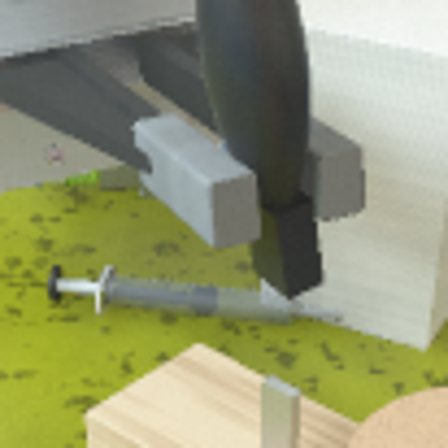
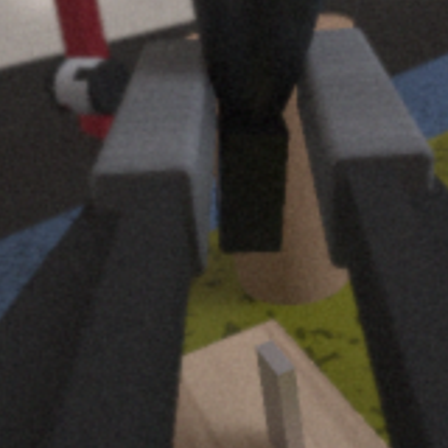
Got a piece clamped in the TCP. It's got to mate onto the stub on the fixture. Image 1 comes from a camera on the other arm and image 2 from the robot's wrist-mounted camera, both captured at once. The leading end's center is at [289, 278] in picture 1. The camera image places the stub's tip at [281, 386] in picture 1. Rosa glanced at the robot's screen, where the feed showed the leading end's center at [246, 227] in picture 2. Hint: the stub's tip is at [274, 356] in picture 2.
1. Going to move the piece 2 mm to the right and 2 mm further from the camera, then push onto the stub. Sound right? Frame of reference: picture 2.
No. Tilt the piece's back end 9° to the left and 4° further from the camera, pivoting on its leading end. Twist it 20° anticlockwise, as seen from its back end. Then make that move, and push it straight on.
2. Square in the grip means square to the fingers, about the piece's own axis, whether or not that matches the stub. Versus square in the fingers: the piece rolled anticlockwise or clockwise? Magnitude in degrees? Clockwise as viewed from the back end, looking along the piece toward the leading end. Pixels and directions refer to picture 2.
4° anticlockwise
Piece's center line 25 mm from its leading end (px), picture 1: [271, 169]
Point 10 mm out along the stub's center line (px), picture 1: [283, 349]
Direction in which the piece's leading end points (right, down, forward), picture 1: [0.13, 0.74, 0.66]
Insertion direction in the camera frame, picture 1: [-0.04, 0.75, 0.66]
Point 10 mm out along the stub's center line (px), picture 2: [268, 307]
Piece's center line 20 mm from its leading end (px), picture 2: [251, 109]
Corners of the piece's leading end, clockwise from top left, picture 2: [215, 204], [270, 203], [282, 253], [219, 255]
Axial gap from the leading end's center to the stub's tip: 26 mm
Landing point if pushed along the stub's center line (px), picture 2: [266, 364]
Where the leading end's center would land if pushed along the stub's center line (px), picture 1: [284, 380]
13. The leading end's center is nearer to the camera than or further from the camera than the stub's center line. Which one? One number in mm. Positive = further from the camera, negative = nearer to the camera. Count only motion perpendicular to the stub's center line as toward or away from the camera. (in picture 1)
+2
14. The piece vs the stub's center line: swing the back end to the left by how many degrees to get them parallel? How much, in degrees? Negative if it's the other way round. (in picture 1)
-10
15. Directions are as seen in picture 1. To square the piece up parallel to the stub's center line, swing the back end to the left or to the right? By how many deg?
10° right
